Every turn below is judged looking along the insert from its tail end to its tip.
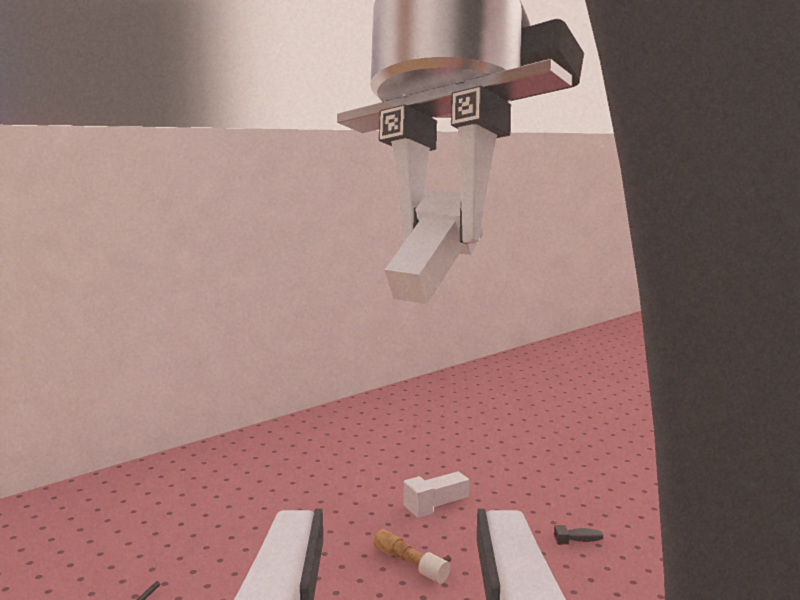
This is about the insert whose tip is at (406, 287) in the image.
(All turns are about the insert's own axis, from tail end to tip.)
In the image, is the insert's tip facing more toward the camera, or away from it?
toward

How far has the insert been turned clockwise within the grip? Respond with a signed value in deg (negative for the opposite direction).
-13.2

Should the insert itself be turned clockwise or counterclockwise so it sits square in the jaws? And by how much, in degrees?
clockwise, 13.2°
